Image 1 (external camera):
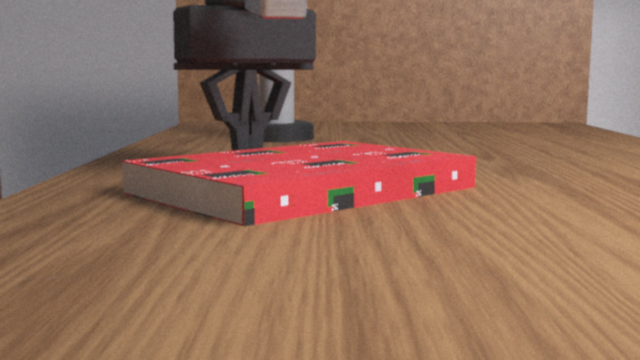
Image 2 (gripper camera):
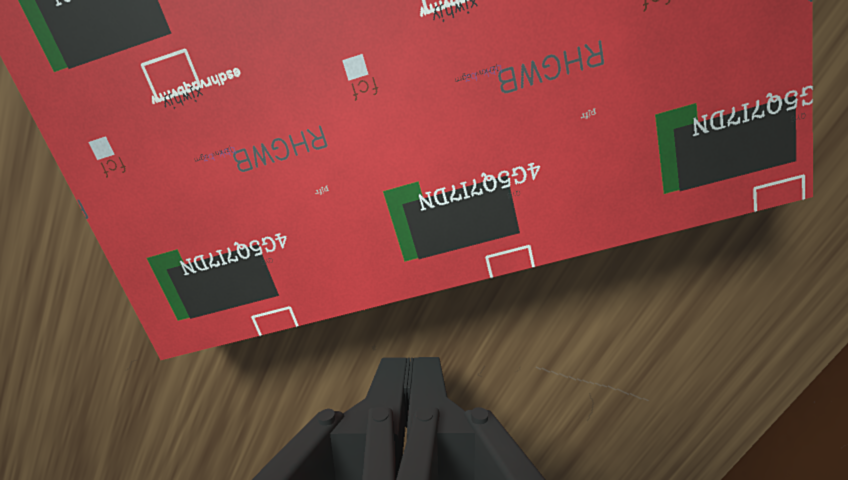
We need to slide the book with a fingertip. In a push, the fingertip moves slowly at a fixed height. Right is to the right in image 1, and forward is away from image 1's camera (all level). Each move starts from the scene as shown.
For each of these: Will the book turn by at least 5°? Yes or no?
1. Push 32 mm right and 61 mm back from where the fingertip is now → No
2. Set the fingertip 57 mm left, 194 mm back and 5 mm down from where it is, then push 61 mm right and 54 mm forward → No
